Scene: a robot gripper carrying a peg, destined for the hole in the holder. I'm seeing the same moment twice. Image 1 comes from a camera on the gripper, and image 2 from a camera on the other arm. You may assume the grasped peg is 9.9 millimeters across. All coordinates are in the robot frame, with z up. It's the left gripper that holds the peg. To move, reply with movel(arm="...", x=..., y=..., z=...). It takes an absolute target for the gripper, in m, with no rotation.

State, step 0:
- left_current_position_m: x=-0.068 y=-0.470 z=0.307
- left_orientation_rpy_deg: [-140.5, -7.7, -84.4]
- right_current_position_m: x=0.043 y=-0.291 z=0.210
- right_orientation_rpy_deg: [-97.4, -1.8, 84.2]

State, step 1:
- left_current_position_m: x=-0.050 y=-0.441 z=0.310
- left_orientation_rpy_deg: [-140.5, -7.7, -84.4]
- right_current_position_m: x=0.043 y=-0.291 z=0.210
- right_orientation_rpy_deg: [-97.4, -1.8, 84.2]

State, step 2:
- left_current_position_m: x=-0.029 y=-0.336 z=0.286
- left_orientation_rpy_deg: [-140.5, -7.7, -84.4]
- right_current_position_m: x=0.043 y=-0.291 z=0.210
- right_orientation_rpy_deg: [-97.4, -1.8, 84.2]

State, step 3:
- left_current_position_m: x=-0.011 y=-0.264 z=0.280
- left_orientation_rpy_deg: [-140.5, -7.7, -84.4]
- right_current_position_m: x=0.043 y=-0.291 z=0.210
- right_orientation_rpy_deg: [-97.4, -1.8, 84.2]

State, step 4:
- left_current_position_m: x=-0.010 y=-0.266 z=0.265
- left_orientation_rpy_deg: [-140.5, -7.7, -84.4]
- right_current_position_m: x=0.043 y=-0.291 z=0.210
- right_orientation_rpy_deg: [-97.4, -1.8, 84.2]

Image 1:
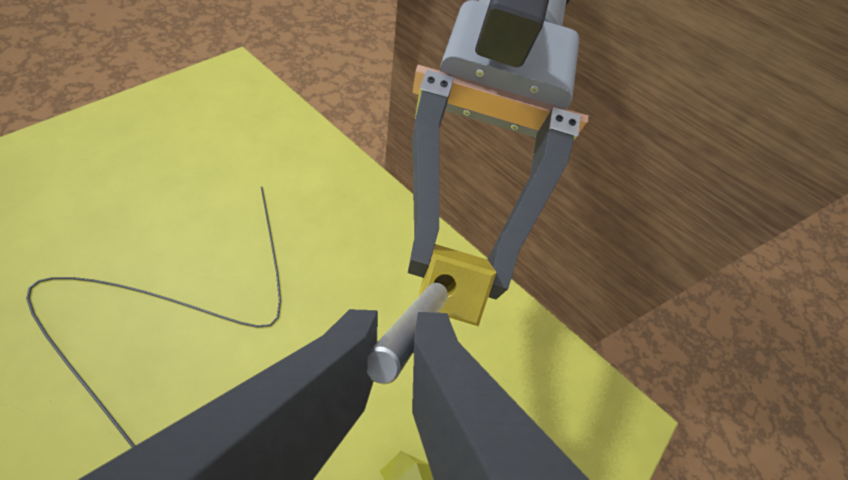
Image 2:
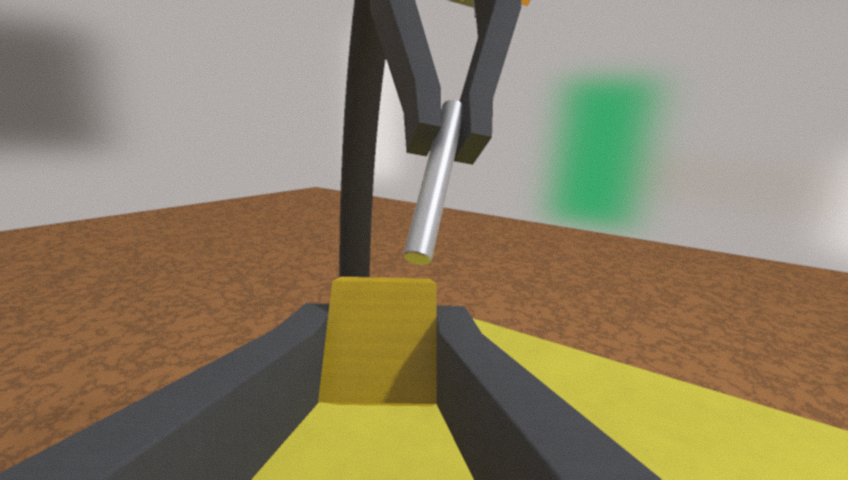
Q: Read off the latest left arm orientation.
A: [-140.5, -7.7, -84.4]
